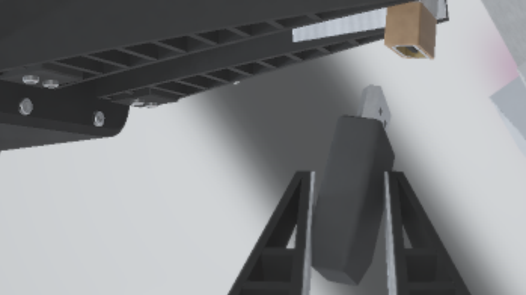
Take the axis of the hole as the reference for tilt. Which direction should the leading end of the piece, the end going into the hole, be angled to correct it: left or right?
left

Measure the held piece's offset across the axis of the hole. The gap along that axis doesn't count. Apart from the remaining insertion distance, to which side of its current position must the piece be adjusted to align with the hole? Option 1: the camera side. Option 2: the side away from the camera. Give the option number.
2

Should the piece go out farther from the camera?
Yes

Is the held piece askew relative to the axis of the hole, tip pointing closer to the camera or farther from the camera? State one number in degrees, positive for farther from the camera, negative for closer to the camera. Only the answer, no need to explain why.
19

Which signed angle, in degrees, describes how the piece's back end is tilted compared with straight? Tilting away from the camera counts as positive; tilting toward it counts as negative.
-19°

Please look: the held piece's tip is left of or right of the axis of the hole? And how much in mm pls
6.8 mm left

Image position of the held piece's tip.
[376, 99]

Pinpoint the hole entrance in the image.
[410, 51]

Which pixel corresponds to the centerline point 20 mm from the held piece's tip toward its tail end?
[357, 182]

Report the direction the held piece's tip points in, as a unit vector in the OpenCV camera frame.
[0.22, -0.89, 0.41]

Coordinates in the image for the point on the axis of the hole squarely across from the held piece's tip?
[406, 106]

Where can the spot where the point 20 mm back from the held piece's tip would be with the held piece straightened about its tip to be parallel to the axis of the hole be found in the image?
[369, 188]
